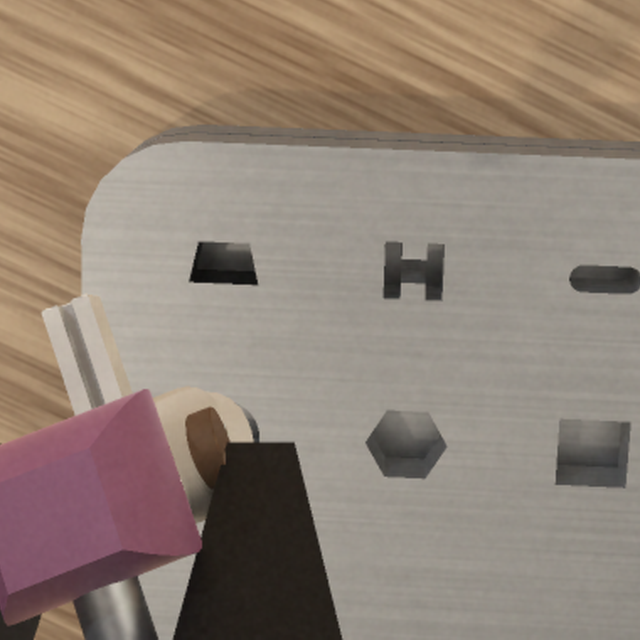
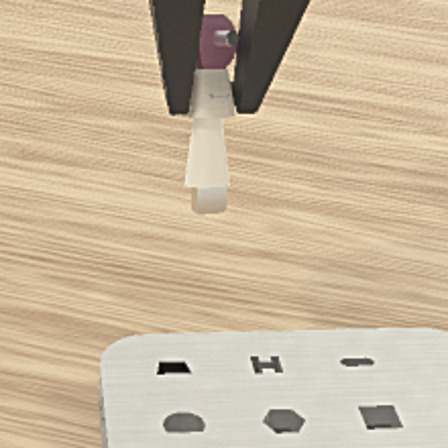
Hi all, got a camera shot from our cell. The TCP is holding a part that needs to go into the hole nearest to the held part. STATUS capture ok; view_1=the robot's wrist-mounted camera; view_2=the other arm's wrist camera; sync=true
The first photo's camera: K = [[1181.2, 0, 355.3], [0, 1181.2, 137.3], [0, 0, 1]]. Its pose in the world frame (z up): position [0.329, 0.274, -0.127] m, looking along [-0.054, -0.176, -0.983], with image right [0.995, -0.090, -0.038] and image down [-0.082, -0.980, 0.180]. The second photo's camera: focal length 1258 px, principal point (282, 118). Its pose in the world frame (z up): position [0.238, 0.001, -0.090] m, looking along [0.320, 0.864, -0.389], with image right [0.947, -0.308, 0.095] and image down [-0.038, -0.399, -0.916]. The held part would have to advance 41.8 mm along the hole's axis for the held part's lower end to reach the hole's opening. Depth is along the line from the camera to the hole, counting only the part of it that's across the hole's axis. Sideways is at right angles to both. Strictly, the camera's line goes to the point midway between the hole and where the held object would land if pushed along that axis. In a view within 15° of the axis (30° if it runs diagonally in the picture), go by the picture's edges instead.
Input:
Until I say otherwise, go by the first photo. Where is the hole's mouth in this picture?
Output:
(223, 263)

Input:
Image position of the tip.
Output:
(202, 443)

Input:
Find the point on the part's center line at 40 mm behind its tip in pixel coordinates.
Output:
(67, 511)

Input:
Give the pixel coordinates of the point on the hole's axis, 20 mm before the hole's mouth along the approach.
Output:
(194, 320)

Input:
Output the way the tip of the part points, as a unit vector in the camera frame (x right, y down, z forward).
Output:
[0.04, 0.17, 0.98]

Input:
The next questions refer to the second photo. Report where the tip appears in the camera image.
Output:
(206, 212)

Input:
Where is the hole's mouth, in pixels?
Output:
(173, 367)

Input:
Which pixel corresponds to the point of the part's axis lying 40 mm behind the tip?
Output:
(208, 28)

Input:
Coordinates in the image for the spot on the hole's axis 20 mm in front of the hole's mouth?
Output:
(178, 293)

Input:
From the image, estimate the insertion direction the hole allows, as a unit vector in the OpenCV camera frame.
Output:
[-0.10, 0.92, 0.39]

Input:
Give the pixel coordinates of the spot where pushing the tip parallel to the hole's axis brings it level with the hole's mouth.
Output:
(193, 373)

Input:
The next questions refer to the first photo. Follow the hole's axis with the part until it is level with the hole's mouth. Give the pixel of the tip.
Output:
(261, 287)

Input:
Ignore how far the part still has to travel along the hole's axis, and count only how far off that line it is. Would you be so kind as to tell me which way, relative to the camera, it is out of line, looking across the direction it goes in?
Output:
Away from the camera

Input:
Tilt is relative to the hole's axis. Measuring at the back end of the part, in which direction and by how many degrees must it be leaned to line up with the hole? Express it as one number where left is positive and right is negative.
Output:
-8.1°

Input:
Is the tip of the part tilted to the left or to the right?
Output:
The tip is tilted to the right.

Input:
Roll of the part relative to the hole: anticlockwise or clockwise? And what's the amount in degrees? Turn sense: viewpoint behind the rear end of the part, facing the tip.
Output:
anticlockwise, 23.6°

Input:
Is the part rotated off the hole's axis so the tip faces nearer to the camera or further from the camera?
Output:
further

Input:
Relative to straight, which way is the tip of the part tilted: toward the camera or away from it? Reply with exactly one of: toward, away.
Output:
away

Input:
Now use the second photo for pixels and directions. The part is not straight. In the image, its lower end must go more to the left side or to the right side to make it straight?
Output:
left

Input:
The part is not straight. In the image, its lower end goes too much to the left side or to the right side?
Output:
right
